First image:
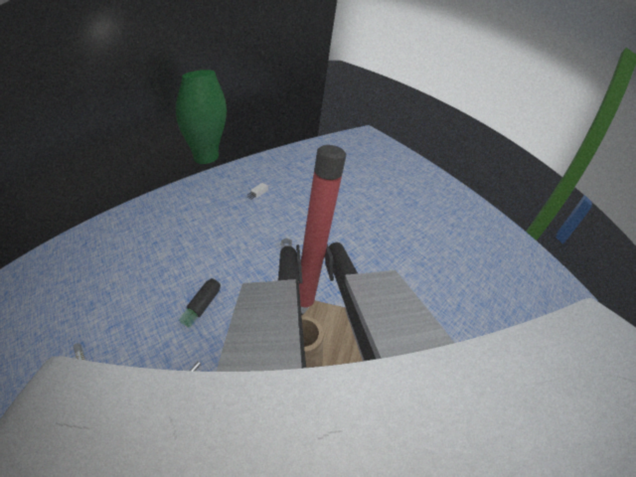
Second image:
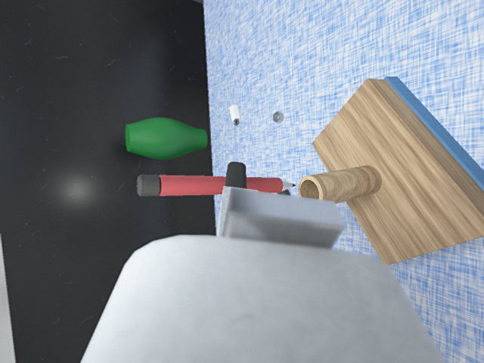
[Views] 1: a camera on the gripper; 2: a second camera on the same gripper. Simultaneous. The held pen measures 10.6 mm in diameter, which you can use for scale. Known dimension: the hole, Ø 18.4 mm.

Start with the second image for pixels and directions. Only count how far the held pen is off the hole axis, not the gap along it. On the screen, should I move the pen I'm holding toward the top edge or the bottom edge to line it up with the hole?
bottom
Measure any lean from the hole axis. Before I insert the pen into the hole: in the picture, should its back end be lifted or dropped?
Dropped
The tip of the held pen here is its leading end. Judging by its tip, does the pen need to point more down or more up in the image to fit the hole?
up
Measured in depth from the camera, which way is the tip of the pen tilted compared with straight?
Away from the camera
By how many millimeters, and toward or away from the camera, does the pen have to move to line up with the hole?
6 mm toward the camera.
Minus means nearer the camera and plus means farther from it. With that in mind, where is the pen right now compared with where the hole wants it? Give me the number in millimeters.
+6 mm
